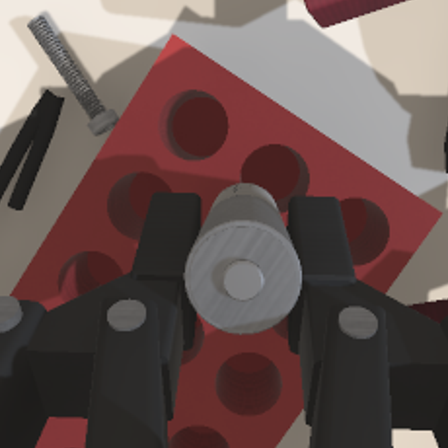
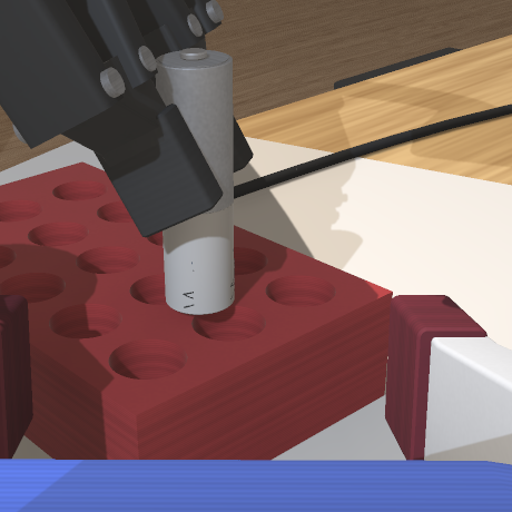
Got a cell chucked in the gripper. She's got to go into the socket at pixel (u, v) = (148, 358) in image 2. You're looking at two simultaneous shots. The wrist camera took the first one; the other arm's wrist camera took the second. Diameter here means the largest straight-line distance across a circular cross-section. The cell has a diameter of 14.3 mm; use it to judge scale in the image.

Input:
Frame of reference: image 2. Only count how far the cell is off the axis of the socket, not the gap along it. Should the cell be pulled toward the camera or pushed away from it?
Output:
pulled
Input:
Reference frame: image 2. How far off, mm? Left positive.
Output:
-10.8 mm
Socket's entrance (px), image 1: (354, 232)
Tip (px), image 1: (244, 216)
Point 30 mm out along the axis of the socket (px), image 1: (392, 266)
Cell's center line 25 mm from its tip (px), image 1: (243, 238)
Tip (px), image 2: (200, 299)
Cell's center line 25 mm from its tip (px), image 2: (197, 186)
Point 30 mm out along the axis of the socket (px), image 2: (139, 211)
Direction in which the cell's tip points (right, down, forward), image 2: [0.03, 0.87, 0.48]
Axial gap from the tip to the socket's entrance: 1.0 mm
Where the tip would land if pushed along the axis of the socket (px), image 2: (200, 304)
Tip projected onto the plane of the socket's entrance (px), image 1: (244, 215)
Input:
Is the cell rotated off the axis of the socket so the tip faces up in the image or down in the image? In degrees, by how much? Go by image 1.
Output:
0°
